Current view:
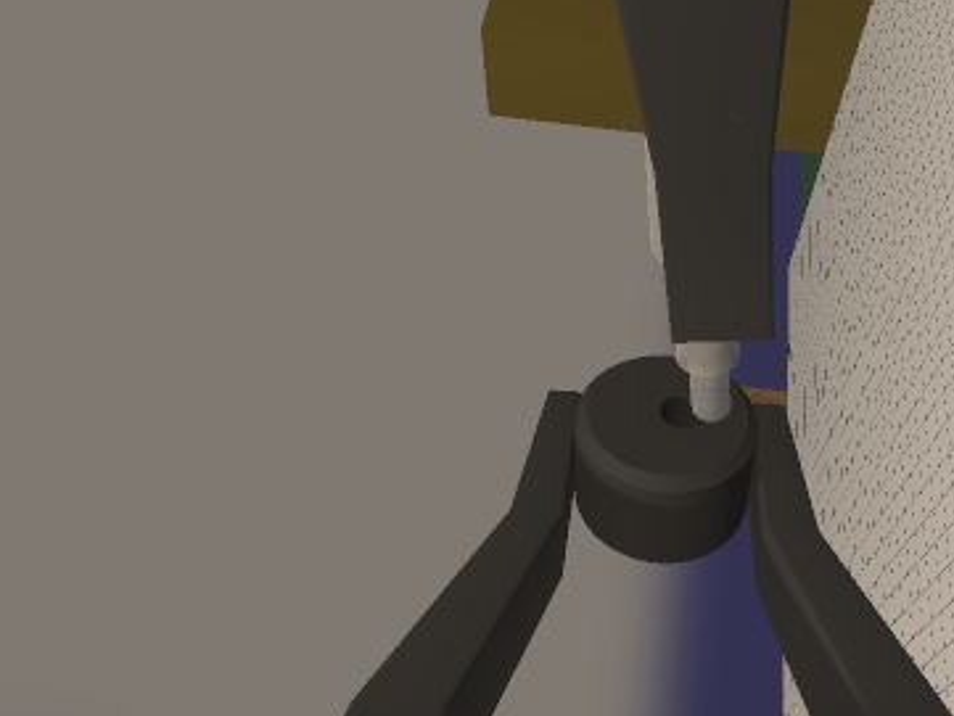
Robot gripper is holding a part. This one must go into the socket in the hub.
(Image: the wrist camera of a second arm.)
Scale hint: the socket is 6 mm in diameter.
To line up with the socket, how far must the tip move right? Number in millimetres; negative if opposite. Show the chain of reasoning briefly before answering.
Tip at (711, 407), socket at (682, 410)
Gap along the axis ≈ 1.0 mm
Pushed straight in, it lands at (710, 413)
Its miss has a component of 28.3 px right
Scale that way ≈ 7.37 px/mm
Offset = 28.3 / 7.37 = 3.8 mm
Final answer: -3.8

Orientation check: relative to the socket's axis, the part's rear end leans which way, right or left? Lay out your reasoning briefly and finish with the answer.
Tip at (711, 407)
10 mm back along its center line: (707, 353)
If it were straight, that would be at (717, 353)
The difference has a component of 10.0 px left
At about 7.73 px/mm, that's 10.0 / 7.73 = 1.3 mm
Its rear end leans asin(1.3 / 10) = 7° that way, so its tip points right
Final answer: Left

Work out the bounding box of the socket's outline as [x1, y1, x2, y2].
[660, 394, 704, 427]

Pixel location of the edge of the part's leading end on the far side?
(712, 394)

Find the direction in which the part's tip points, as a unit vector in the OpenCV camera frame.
[0.10, 0.83, 0.55]

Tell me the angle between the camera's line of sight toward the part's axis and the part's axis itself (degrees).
44

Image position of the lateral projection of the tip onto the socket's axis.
(682, 405)
